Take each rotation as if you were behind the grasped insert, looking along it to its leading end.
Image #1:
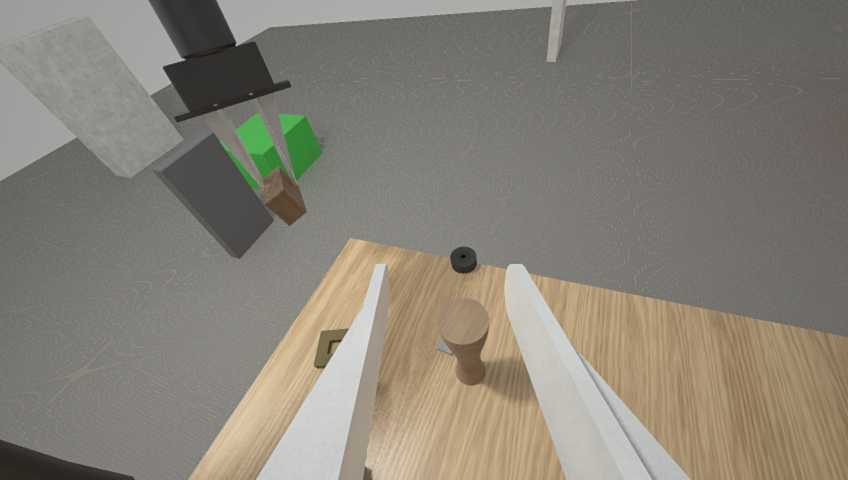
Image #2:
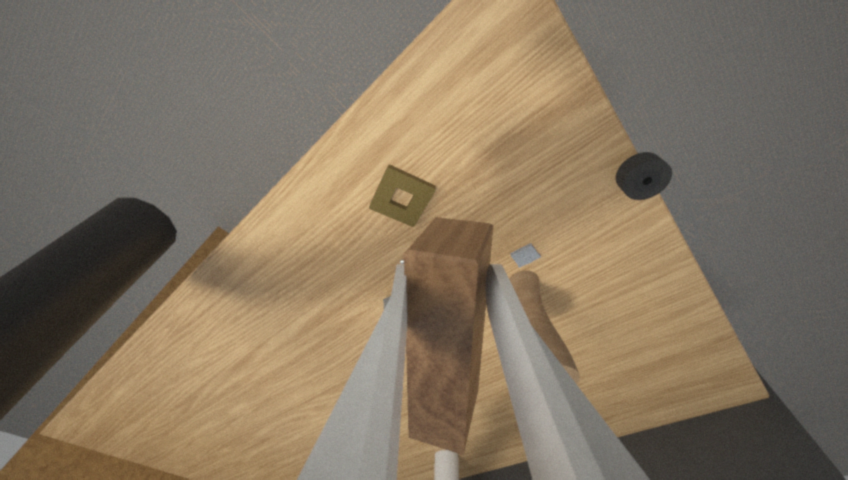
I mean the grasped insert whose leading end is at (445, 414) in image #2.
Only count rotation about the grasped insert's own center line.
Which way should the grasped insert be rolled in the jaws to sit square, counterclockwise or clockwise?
counterclockwise
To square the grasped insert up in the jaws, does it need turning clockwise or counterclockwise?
counterclockwise
